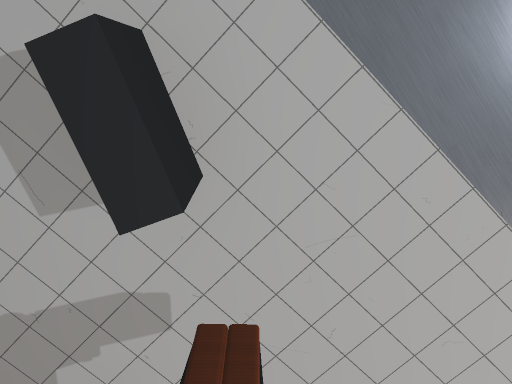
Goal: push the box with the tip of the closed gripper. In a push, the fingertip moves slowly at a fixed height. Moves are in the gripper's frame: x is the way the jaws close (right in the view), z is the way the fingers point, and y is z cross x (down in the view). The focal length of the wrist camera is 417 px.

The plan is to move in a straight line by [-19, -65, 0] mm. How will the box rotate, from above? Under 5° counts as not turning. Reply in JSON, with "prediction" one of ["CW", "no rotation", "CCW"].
{"prediction": "CCW"}
